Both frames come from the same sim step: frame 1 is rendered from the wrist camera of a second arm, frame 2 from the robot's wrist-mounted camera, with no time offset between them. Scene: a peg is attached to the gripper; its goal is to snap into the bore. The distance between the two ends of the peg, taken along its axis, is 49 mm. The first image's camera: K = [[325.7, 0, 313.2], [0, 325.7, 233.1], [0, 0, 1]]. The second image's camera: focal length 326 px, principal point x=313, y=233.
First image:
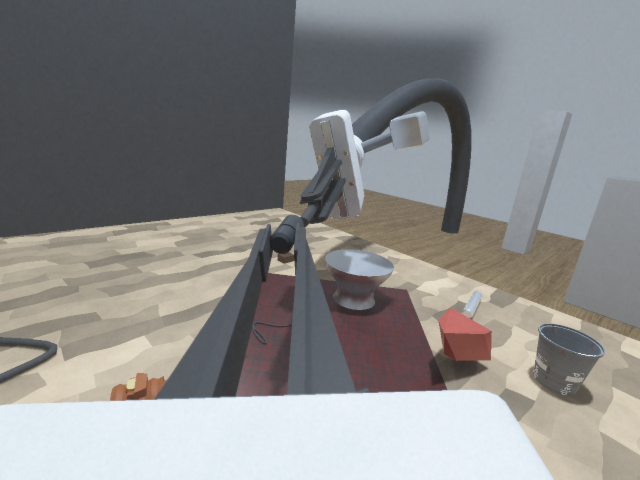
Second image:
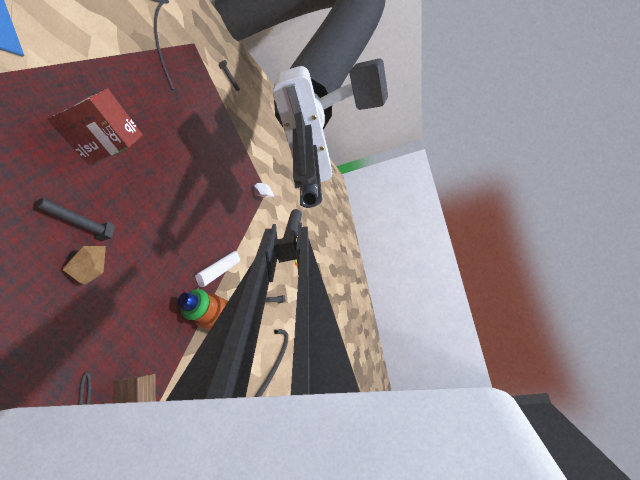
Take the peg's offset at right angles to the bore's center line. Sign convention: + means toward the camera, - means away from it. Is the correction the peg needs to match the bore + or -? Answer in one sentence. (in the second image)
The correction is +.
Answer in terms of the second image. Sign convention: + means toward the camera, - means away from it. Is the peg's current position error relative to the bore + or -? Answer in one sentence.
The error is -.
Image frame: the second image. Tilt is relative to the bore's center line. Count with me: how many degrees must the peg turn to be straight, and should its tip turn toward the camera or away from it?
2.3 degrees, away from the camera.
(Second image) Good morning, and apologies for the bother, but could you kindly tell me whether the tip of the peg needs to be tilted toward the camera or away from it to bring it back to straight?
Away
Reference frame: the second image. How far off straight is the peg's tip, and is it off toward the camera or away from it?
2.3°, toward the camera
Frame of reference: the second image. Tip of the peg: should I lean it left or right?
Left.
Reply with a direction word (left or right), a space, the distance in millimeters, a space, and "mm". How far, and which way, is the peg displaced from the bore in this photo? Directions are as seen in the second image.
left 7.5 mm
